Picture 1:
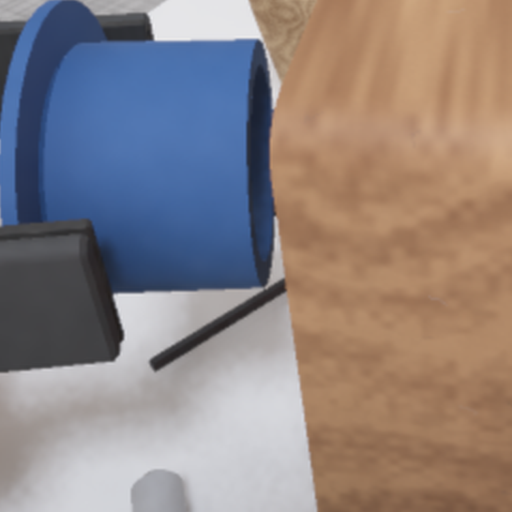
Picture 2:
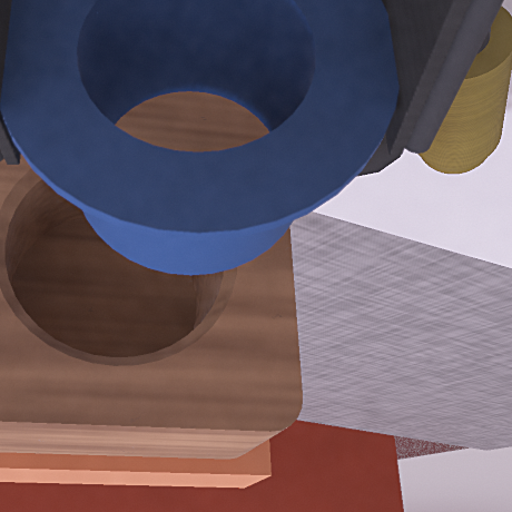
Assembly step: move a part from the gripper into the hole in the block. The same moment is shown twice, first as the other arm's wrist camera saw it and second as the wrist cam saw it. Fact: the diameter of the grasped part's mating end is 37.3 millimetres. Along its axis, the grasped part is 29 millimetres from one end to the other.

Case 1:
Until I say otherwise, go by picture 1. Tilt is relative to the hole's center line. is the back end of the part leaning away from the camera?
no

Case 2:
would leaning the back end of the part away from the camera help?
yes

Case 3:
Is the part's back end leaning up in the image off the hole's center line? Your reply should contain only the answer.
No

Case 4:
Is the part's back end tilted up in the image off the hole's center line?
No

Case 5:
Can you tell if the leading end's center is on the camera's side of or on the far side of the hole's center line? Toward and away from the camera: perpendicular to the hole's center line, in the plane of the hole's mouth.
Far side

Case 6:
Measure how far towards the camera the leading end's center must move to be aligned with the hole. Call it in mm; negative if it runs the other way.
12.4

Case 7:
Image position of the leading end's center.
[263, 162]

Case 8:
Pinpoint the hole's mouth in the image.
[348, 167]

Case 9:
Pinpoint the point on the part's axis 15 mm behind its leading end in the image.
[162, 165]

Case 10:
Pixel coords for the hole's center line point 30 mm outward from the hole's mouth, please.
[135, 155]

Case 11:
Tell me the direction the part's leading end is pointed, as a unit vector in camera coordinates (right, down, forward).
[1.00, -0.03, 0.06]

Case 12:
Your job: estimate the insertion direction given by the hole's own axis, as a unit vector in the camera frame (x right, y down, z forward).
[0.99, 0.05, -0.10]

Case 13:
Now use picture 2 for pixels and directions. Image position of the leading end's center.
[189, 167]

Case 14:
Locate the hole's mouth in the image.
[118, 246]

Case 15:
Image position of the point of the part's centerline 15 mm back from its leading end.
[192, 113]

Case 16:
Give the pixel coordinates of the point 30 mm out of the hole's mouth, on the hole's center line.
[142, 153]

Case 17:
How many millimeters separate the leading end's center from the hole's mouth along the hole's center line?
15.2 mm

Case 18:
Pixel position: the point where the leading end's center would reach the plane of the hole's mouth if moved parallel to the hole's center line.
[173, 211]

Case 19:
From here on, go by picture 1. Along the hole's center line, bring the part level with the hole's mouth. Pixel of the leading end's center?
[362, 167]
